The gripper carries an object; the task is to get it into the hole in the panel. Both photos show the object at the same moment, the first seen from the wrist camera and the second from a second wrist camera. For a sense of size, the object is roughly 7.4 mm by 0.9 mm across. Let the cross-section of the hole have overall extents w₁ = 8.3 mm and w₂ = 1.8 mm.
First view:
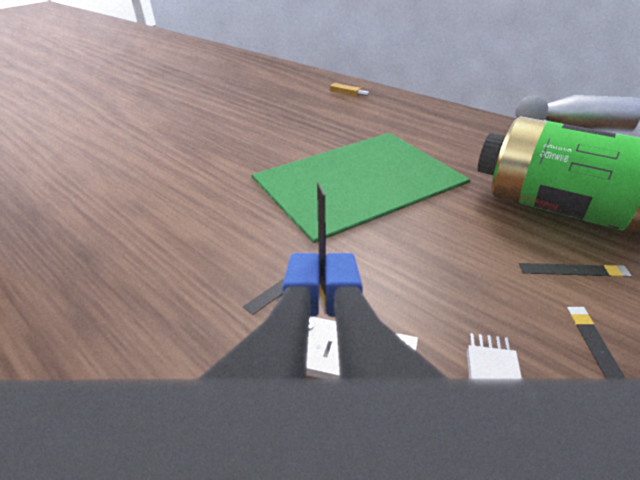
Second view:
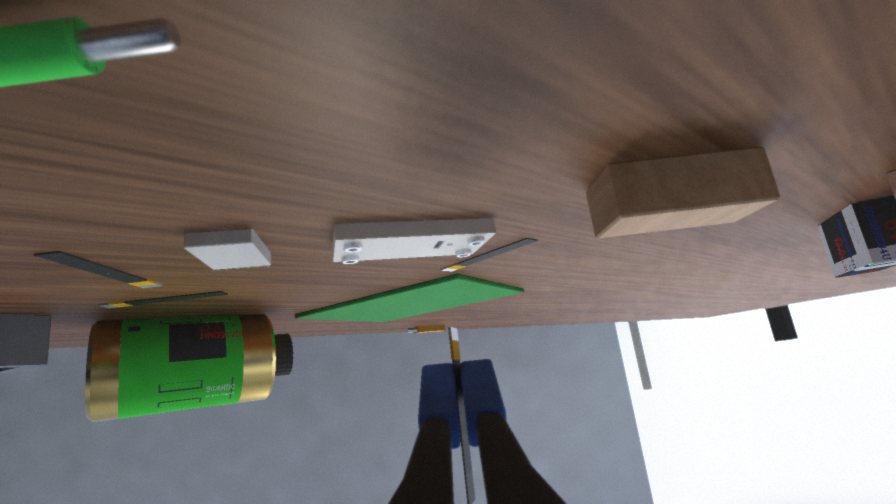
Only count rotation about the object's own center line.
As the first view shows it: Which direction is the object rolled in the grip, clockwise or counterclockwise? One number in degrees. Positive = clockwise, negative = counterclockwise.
-16
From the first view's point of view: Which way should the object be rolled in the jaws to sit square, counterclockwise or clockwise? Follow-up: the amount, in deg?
Clockwise, 16 degrees
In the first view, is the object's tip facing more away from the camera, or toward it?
Away
